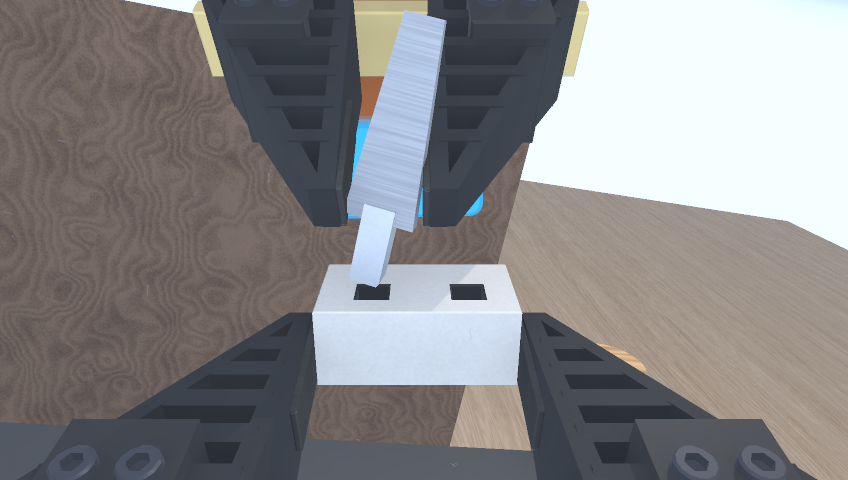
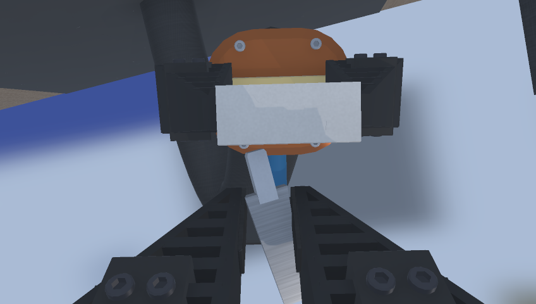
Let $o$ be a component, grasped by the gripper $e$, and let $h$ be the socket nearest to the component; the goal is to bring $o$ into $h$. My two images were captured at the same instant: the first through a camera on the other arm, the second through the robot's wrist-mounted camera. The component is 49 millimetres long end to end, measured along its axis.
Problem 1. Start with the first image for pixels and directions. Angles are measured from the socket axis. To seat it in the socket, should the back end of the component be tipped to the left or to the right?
left
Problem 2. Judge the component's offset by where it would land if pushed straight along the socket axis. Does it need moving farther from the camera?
No.
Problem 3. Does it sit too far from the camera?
Yes.
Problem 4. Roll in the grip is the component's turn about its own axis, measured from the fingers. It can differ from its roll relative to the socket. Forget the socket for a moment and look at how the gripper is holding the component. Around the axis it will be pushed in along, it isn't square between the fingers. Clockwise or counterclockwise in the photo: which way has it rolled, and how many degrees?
clockwise, 11 degrees
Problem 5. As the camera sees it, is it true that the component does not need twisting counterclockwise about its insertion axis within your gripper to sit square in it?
No
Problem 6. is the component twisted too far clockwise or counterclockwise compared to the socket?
clockwise
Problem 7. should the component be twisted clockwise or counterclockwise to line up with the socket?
counterclockwise
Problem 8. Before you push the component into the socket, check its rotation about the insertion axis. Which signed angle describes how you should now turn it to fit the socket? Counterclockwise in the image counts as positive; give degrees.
+11°
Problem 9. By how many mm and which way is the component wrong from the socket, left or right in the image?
1 mm left
